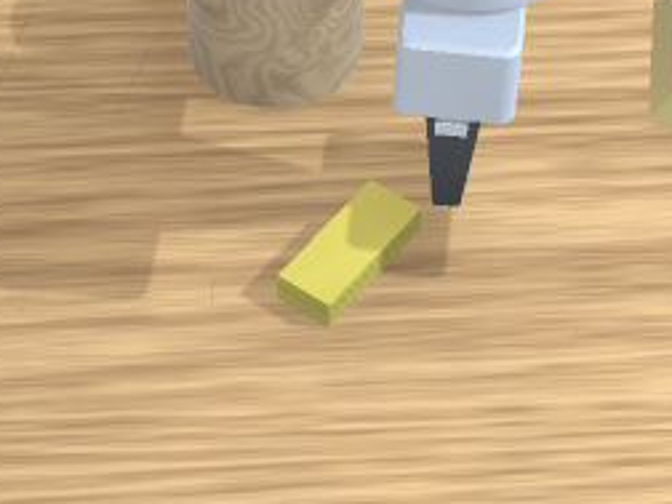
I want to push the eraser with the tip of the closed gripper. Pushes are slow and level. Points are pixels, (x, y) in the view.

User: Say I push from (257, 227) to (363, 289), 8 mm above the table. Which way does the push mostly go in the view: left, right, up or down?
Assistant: right

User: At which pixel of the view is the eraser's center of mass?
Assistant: (349, 252)

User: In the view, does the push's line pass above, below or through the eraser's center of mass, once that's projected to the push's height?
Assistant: Below it

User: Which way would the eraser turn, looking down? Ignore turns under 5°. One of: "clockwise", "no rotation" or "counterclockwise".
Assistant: counterclockwise
